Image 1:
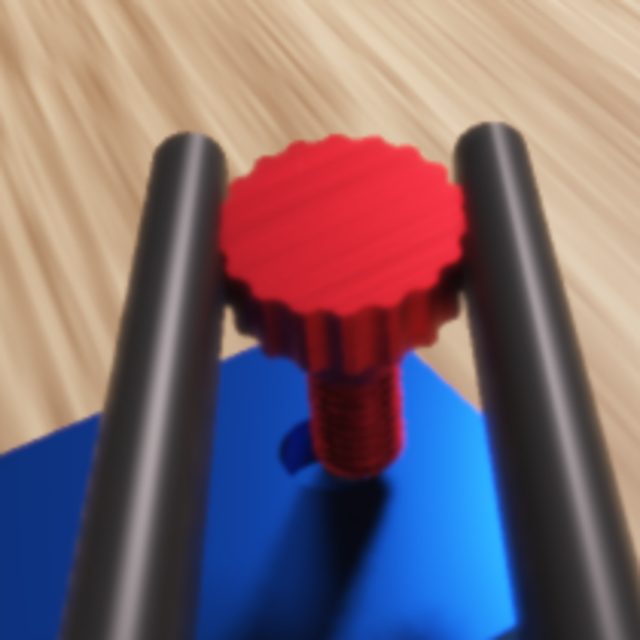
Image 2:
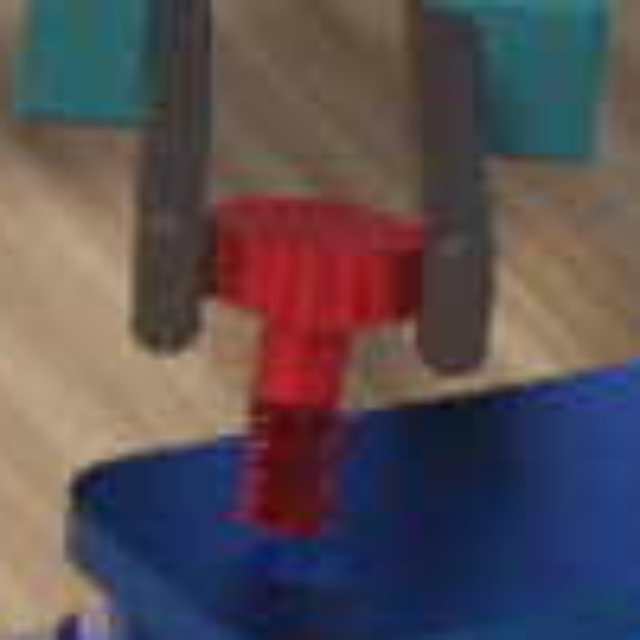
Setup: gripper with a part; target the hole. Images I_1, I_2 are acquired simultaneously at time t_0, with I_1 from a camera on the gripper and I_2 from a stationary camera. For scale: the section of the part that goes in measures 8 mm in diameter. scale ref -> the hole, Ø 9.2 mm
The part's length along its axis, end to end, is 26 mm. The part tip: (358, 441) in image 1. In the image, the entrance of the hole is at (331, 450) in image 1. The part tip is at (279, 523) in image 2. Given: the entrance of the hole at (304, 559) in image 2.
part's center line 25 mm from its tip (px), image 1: (341, 230)
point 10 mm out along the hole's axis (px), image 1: (327, 358)
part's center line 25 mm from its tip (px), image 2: (314, 240)
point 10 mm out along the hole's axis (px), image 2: (315, 453)
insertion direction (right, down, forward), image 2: [-0.06, 0.91, 0.40]
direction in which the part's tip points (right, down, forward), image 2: [-0.10, 0.96, 0.24]
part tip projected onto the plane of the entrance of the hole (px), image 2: (276, 548)
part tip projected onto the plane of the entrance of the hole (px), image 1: (359, 463)
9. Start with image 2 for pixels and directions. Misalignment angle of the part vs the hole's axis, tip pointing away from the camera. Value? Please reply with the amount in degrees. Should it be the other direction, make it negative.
-10
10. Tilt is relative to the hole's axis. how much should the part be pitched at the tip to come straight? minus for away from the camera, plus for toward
-10°
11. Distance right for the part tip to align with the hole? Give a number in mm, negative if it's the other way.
2.4
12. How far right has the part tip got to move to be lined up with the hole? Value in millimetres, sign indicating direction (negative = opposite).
2.4
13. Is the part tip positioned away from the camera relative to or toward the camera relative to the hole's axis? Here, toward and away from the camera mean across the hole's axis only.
away
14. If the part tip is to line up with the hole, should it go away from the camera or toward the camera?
toward
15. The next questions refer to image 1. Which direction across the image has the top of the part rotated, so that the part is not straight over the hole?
Left
